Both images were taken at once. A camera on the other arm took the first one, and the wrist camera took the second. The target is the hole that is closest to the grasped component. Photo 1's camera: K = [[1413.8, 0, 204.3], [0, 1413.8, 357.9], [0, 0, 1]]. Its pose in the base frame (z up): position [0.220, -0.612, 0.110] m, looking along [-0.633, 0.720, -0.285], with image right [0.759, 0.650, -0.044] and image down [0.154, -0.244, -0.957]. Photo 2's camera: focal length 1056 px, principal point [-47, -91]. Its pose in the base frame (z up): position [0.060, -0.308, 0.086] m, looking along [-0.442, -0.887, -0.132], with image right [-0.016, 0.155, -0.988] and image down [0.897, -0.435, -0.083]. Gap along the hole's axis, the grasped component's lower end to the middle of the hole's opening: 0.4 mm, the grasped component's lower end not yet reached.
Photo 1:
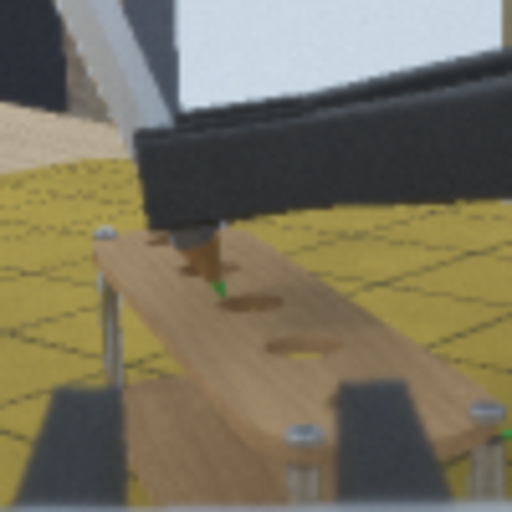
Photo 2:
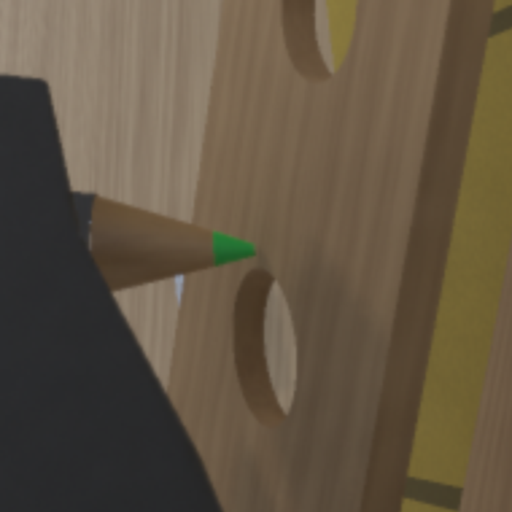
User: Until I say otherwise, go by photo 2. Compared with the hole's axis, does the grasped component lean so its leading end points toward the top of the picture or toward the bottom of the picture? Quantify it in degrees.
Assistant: 0°

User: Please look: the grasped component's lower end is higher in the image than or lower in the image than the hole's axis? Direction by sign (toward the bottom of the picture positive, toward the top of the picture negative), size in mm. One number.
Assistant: -8

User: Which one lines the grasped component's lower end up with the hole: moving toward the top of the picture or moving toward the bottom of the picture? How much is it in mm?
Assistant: down, 8 mm

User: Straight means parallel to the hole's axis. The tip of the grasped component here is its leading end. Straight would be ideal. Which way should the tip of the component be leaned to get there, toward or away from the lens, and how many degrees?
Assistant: Away from the lens, 26°

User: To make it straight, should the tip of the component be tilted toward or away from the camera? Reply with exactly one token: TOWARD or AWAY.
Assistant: AWAY

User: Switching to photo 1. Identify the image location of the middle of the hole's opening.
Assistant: [250, 303]

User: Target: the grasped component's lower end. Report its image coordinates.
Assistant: [223, 294]

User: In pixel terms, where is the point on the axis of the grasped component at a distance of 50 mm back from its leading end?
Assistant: [121, 75]

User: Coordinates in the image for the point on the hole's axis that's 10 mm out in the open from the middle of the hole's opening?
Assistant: [249, 252]

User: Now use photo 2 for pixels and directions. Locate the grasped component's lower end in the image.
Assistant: [254, 249]

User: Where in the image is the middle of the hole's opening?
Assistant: [262, 345]

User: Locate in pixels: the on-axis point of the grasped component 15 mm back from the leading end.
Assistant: [95, 244]

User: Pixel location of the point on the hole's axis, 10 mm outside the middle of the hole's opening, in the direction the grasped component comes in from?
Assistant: [157, 342]

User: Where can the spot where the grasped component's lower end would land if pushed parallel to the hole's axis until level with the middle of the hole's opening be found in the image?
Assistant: [258, 250]

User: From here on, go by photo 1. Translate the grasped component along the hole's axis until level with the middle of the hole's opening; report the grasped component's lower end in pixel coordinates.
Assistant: [223, 296]
